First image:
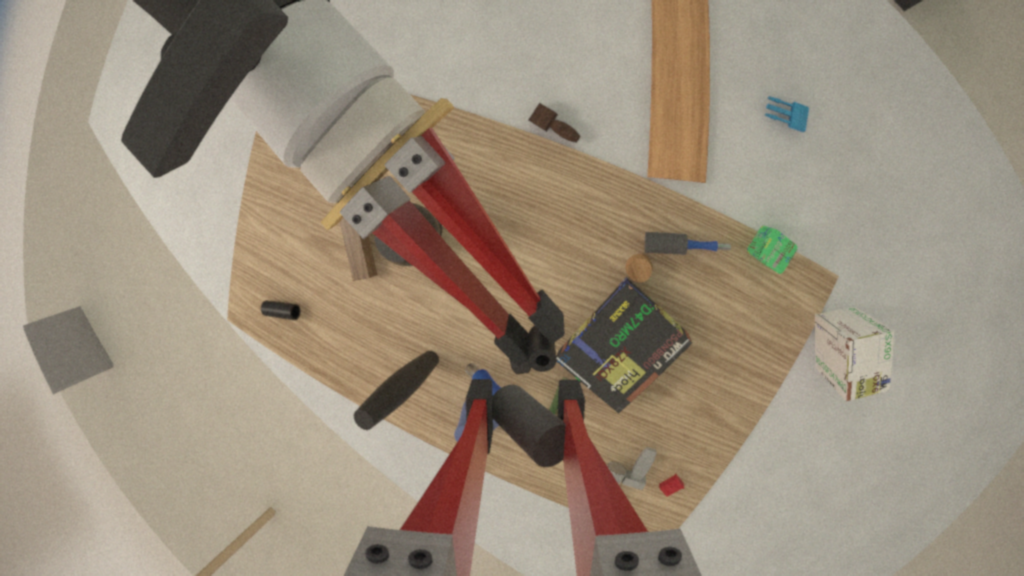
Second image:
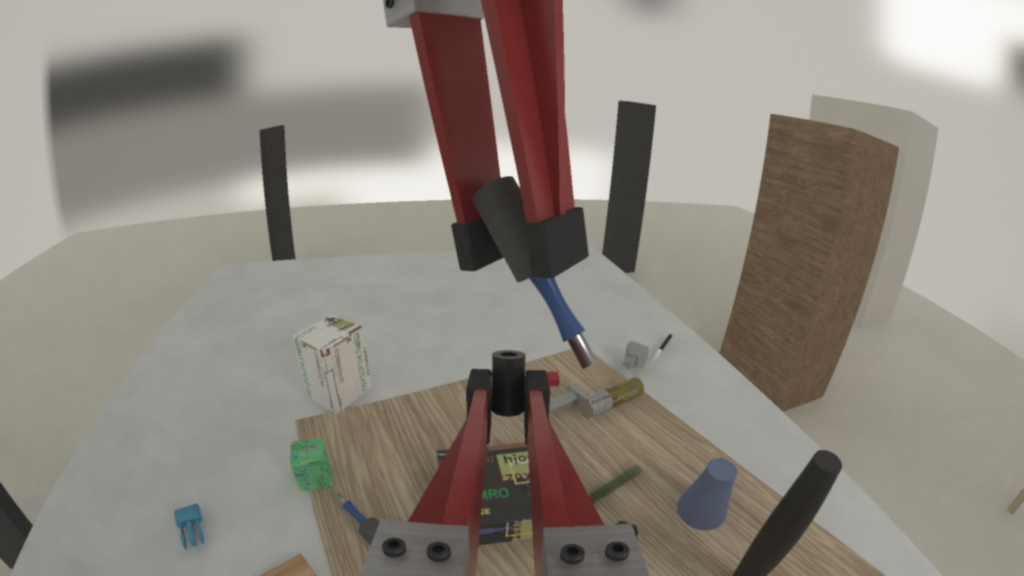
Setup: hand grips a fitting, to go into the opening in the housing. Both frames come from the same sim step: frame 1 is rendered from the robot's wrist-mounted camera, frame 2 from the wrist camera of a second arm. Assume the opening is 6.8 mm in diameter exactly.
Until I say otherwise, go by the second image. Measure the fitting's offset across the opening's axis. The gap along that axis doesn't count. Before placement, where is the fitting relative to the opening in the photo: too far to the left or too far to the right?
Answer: It's too far to the right.
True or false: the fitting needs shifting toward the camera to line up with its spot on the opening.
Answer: False
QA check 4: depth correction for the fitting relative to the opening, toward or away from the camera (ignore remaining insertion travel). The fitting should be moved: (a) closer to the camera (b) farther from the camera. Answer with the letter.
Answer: b
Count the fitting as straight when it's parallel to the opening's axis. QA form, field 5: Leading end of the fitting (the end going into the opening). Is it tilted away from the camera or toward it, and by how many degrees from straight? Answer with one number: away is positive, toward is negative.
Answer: -10.2°
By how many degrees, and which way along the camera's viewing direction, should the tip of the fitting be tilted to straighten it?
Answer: 10.2° away from the camera
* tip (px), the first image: (470, 368)
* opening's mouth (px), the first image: (542, 360)
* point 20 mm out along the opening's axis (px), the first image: (544, 387)
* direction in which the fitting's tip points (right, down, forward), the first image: [-0.48, -0.23, 0.85]
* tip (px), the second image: (589, 364)
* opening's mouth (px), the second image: (508, 354)
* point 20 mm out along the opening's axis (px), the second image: (509, 304)
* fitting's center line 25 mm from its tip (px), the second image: (556, 302)
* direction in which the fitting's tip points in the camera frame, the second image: [0.47, 0.88, -0.09]
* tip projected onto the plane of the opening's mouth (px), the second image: (589, 369)
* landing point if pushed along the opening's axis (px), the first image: (471, 366)
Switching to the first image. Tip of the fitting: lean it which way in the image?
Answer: Right
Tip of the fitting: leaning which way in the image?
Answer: Left
